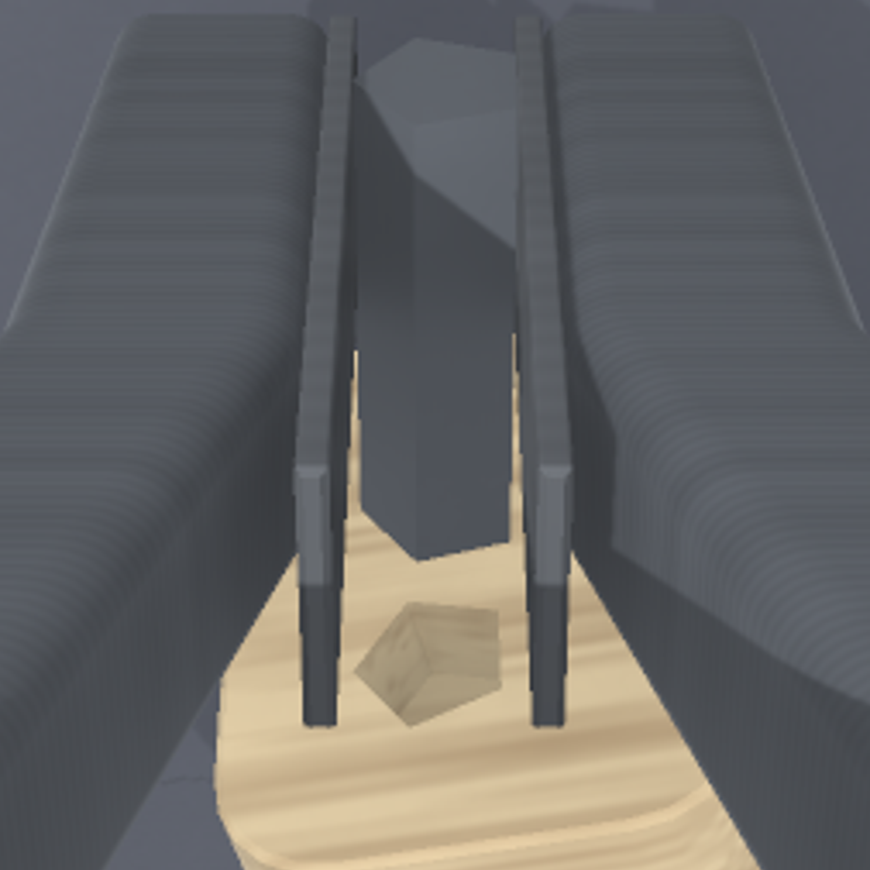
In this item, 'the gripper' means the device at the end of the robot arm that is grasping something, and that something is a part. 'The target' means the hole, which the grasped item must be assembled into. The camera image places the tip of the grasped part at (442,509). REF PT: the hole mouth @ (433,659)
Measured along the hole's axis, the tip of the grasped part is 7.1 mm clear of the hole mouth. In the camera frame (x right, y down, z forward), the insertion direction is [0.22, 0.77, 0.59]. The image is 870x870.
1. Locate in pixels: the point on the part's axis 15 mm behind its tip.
(442,259)
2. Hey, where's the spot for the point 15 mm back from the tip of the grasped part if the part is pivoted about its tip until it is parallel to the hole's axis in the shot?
(372,292)
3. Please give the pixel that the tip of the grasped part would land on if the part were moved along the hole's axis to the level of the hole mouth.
(472,602)
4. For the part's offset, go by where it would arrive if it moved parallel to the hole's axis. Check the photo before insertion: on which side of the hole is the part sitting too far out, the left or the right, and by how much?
The right, 2.8 mm
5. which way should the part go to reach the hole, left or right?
left
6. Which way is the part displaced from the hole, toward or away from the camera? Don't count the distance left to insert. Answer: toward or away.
away
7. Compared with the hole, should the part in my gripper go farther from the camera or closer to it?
It should go closer to the camera.
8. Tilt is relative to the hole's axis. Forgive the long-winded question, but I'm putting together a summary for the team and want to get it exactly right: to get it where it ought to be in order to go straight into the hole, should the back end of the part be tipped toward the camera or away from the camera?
Toward
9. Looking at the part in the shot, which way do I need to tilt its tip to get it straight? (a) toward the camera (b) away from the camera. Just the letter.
b
